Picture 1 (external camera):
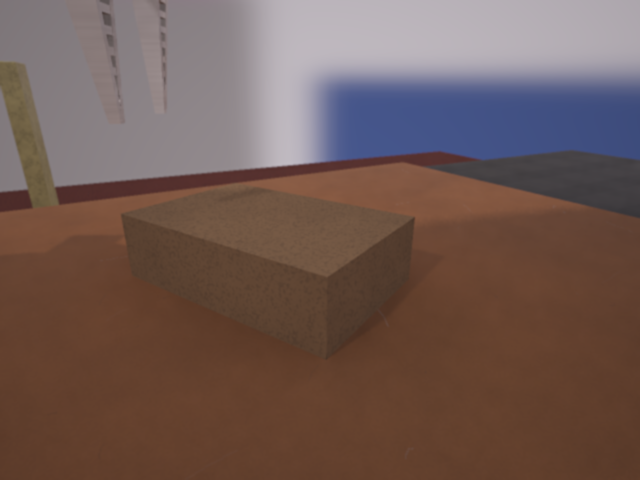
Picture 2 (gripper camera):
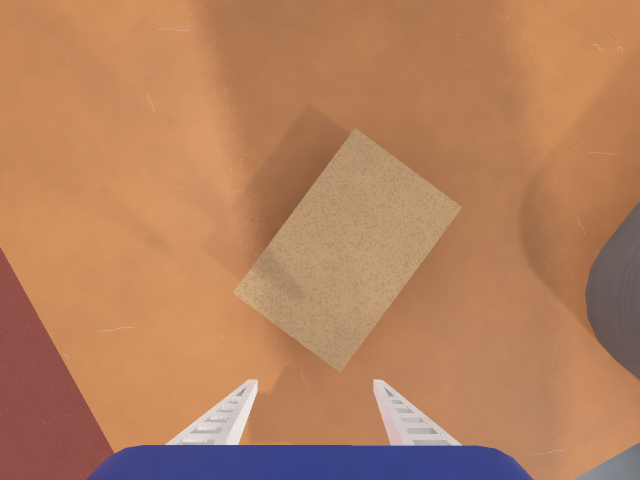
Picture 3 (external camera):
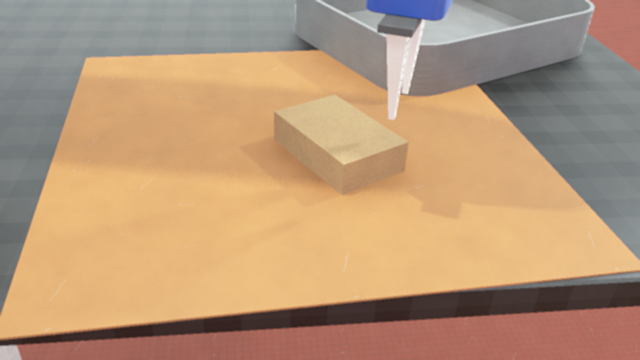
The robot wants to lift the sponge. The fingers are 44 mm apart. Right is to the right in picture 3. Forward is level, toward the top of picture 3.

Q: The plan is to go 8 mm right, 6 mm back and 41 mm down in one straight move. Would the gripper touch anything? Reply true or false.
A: false
